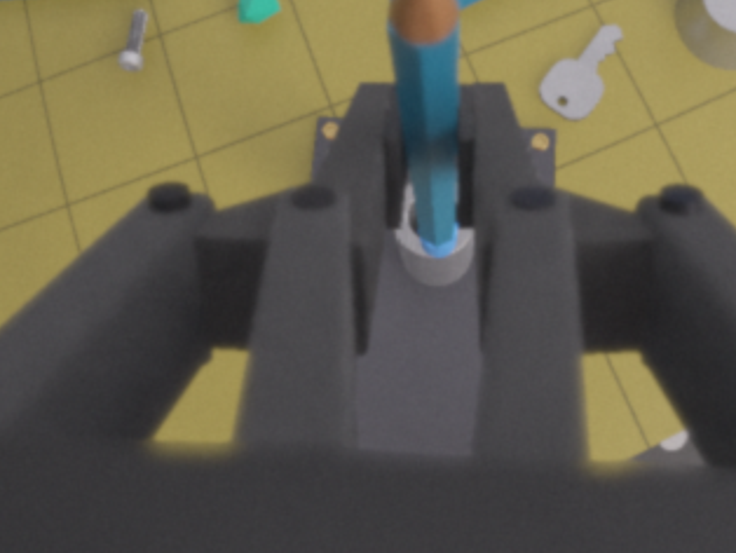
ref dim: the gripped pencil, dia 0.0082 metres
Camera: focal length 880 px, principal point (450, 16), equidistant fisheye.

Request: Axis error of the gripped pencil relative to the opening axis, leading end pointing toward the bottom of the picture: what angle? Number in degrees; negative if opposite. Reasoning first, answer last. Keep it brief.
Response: Leading end at (438, 240)
50 mm back along its center line: (434, 186)
If it were straight, that would be at (434, 183)
The difference has a component of 3.7 px toward the bottom of the picture
At about 5.52 px/mm, that's 3.7 / 5.52 = 0.7 mm
Its top leans asin(0.7 / 50) = 1° that way, so its leading end points toward the top of the picture
So: -1

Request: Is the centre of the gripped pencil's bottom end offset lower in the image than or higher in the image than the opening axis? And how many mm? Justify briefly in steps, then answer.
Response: Leading end at (438, 240), opening at (433, 216)
Gap along the axis ≈ 34.0 mm
Pushed straight in, it lands at (440, 266)
Its miss has a component of 50.1 px toward the bottom of the picture
Scale that way ≈ 3.63 px/mm
Offset = 50.1 / 3.63 = 13.8 mm
So: 13.8 mm lower

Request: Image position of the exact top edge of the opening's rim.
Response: (433, 191)

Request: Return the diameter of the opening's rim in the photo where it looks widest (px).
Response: 52

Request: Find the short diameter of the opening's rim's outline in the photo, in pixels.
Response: 50
